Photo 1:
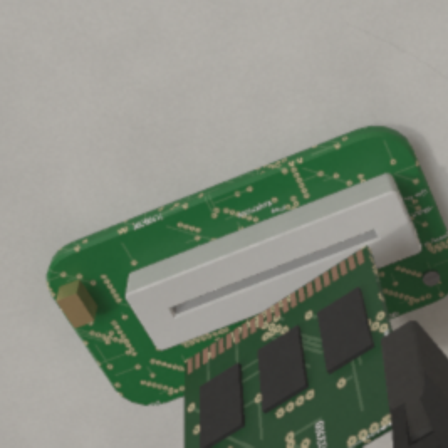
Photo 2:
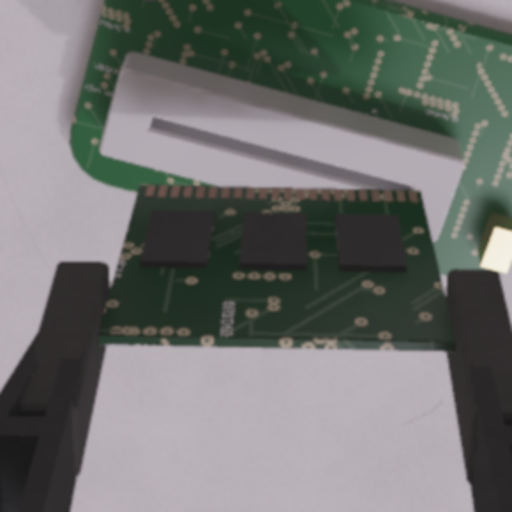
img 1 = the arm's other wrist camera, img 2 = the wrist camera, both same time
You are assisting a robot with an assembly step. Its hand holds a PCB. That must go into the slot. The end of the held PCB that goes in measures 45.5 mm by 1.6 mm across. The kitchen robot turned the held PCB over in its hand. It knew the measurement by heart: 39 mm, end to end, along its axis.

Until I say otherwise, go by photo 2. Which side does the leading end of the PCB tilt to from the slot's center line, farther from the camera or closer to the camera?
Farther
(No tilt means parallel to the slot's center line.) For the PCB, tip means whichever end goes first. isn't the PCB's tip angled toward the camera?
no
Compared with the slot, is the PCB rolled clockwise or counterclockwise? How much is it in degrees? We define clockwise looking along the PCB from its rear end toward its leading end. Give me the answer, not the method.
15° counterclockwise
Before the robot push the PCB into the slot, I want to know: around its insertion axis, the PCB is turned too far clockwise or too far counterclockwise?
Too far counterclockwise
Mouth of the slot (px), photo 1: (273, 274)
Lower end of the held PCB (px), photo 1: (275, 306)
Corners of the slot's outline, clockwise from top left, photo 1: (170, 308), (374, 230), (378, 238), (175, 316)
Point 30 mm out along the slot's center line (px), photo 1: (281, 381)
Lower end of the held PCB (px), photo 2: (280, 191)
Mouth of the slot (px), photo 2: (281, 158)
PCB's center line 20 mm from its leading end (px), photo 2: (278, 259)
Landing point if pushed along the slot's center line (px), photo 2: (282, 158)
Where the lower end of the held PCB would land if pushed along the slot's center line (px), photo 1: (273, 274)
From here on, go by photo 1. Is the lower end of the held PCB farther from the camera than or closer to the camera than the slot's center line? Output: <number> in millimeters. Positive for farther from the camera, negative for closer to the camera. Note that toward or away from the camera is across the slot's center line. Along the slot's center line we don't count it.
+0.1
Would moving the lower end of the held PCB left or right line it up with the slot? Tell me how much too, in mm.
0.1 mm right
